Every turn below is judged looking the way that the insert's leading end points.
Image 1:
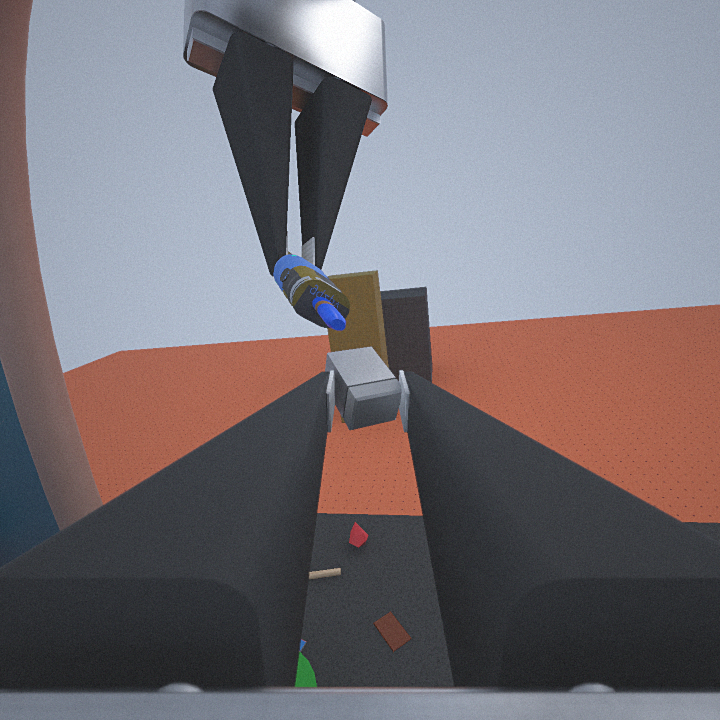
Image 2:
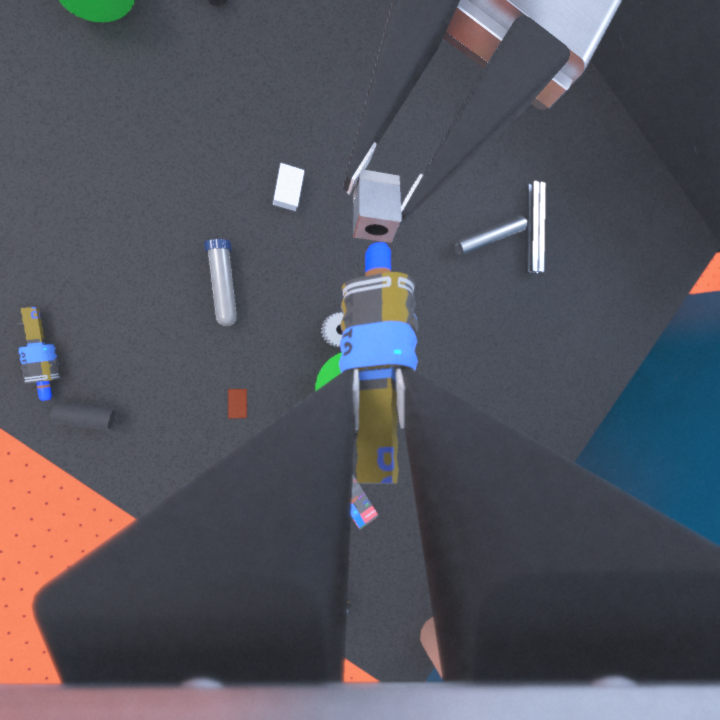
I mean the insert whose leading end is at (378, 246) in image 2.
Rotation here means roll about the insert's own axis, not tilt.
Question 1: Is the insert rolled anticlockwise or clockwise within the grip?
Anticlockwise
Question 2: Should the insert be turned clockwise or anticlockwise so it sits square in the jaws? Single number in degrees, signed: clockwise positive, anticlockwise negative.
+20
